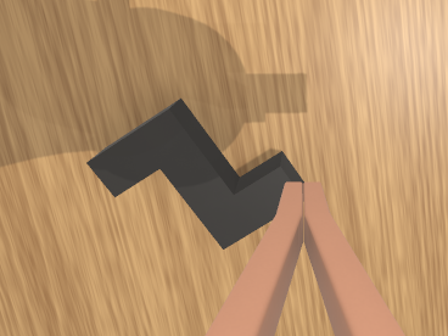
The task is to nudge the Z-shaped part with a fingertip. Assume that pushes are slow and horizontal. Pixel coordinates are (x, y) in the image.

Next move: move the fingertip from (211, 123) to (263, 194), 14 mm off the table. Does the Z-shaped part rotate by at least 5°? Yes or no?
Yes
